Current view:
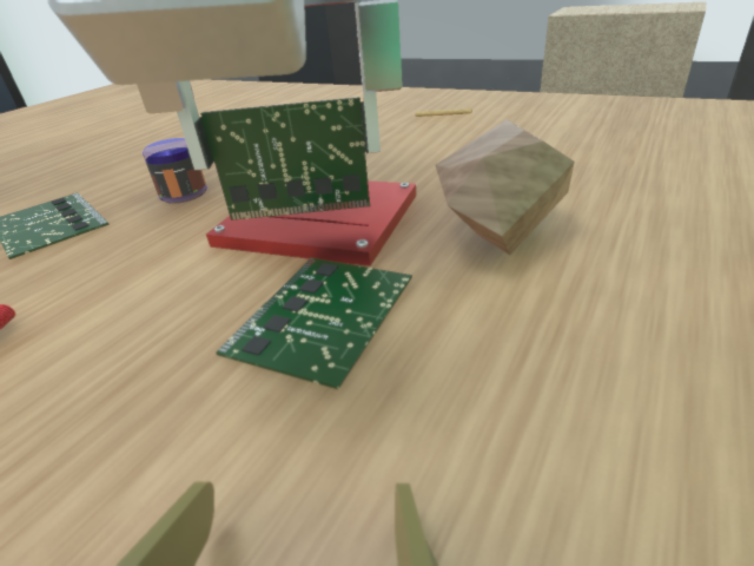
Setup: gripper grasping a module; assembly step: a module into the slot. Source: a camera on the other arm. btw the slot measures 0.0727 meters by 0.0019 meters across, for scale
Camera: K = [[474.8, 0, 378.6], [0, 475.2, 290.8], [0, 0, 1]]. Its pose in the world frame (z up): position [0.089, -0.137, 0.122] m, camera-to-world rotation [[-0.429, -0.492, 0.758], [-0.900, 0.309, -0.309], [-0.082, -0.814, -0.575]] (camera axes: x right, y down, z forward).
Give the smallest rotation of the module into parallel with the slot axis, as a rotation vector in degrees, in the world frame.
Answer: [0, 0, 0]

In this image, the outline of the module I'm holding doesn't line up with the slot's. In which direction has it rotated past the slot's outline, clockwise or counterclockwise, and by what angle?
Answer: Counterclockwise, 23°.

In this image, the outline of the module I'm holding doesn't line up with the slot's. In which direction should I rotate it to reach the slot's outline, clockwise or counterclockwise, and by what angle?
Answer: Clockwise, 23°.

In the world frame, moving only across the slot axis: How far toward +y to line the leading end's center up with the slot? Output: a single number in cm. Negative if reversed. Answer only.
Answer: -0.43

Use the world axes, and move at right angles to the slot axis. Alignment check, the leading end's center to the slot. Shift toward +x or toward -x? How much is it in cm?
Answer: +x, 0.88 cm

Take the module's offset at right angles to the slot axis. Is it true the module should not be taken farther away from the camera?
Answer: No

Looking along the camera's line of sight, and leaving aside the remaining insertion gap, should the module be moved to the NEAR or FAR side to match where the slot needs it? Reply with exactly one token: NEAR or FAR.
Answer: FAR

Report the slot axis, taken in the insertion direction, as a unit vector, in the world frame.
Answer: [0.00, 0.00, -1.00]

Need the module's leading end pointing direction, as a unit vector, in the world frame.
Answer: [0.00, 0.00, -1.00]

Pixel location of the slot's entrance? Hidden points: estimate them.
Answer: x=306, y=219

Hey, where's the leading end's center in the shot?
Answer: x=300, y=212

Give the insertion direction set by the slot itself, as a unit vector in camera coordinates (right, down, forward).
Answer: [0.08, 0.81, 0.57]

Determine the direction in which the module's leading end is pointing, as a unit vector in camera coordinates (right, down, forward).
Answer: [0.08, 0.81, 0.58]

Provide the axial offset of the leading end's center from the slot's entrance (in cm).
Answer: 0.86 cm

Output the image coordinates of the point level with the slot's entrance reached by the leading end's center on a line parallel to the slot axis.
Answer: x=303, y=227
